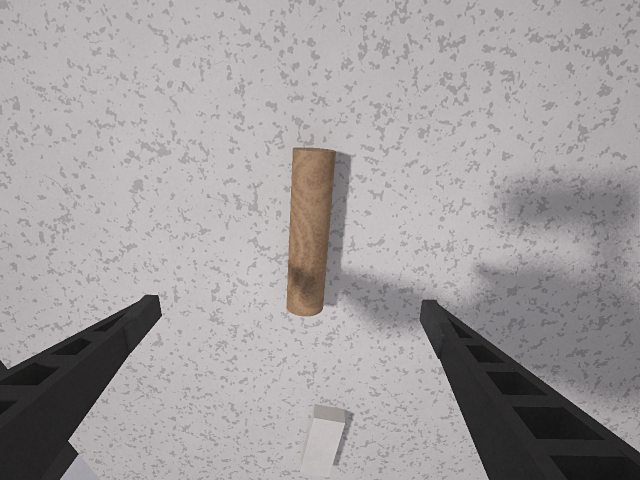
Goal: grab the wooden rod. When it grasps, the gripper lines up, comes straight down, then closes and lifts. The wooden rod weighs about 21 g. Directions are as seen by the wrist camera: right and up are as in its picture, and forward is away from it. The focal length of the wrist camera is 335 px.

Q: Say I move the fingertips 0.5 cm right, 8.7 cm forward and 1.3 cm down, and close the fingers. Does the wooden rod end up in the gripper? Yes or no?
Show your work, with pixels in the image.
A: Open fingertips: (237, 298) and (385, 301)
Their height above the table: 0.7 cm
Way in: clear.
The fingers overlap it by 1.5 cm from their tips.
Width at the pads: 2.1 cm
Once gripped, the pads press on it head-on.
Weight: about 21 g
Center of mass: (309, 234), 4.4 cm horizontally from the middle of where it's gripped
The pads can hold that.
Answer: Yes

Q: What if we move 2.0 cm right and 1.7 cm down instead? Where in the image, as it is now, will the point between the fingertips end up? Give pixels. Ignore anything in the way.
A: (347, 357)

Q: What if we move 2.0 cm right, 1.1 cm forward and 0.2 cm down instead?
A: (344, 306)

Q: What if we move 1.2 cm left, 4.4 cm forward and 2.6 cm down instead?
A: (273, 342)

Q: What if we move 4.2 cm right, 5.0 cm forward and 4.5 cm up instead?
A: (383, 196)

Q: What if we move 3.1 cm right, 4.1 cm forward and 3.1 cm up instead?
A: (364, 224)

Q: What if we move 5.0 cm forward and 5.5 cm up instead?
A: (299, 176)

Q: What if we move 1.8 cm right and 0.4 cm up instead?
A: (342, 296)

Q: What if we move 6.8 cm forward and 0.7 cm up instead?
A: (301, 270)
